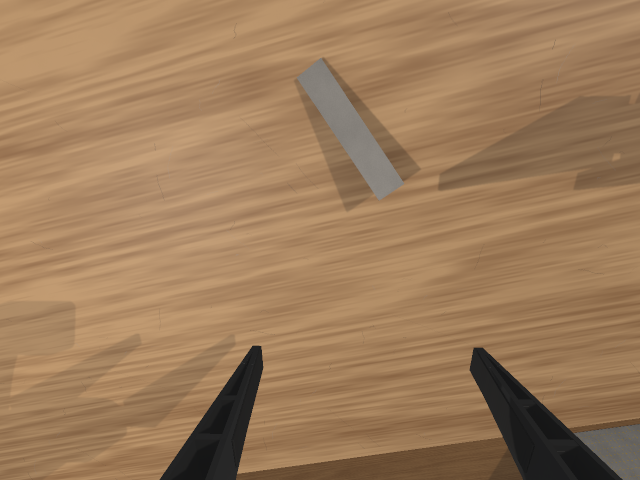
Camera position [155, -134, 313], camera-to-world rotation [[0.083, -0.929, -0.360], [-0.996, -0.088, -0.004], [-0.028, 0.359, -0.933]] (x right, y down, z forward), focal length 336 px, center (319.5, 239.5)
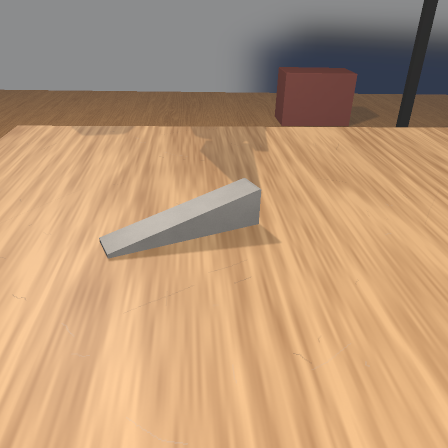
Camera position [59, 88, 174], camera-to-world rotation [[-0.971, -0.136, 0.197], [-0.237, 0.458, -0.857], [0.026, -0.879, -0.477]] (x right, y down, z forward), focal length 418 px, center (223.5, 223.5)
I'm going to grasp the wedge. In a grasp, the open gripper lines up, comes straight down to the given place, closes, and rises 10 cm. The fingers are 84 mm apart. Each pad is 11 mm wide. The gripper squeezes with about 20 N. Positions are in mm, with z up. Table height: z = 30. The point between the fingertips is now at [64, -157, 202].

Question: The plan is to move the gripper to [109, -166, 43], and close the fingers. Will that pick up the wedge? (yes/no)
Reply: yes
